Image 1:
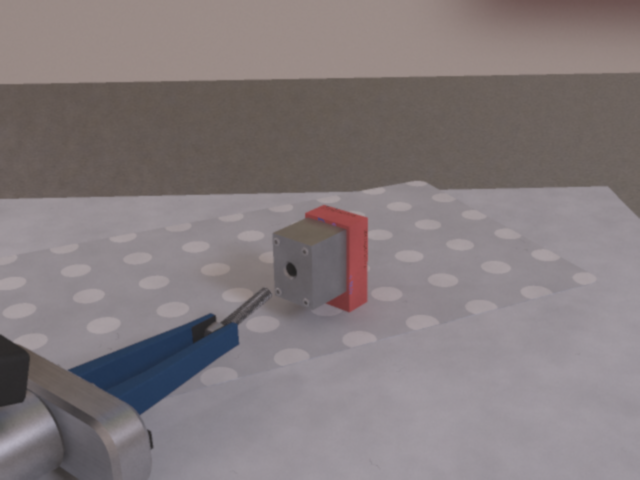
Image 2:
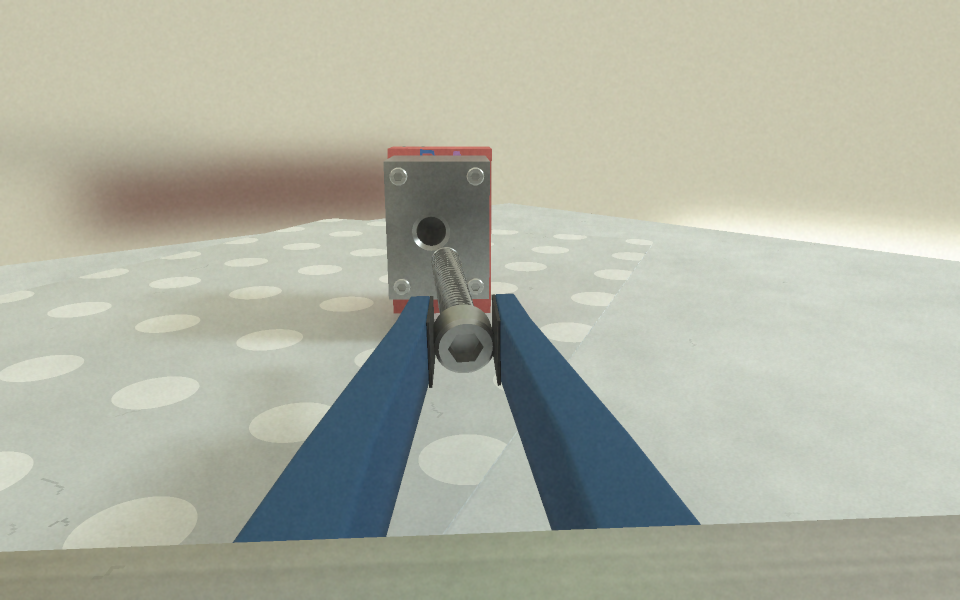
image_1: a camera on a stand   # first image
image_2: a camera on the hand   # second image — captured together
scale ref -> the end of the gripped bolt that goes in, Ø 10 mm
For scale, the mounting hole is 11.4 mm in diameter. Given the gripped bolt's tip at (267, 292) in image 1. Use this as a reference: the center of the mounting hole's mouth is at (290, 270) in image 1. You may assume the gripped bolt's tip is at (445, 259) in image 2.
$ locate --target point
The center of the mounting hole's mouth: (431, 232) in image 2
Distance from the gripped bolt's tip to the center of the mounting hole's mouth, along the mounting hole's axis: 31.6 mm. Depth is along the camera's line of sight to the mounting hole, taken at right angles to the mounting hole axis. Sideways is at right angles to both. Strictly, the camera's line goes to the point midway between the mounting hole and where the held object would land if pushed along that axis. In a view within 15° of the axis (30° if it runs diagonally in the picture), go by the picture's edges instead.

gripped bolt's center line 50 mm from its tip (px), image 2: (460, 324)
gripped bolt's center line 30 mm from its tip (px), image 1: (242, 313)
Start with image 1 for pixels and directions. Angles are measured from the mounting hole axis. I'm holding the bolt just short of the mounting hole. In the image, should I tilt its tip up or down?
Down
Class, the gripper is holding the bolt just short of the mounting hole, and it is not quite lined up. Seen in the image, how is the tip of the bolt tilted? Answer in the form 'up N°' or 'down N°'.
up 10°
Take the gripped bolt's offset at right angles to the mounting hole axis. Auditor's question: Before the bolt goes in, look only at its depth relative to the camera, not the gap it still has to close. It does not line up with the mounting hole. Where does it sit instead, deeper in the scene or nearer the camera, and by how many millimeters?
Nearer the camera, 3 mm
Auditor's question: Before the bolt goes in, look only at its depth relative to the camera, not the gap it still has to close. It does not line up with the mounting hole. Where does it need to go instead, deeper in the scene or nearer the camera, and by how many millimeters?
Deeper in the scene, 3 mm
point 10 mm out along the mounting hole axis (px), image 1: (281, 275)
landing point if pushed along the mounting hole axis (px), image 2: (446, 242)
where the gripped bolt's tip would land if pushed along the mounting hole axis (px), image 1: (296, 277)
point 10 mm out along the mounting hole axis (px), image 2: (430, 236)
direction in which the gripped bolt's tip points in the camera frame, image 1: [0.56, -0.47, 0.69]
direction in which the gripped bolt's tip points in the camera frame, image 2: [-0.13, -0.40, 0.91]
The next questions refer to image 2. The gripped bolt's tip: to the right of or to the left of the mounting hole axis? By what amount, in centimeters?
right, 0.6 cm
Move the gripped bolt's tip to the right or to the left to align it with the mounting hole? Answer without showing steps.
left
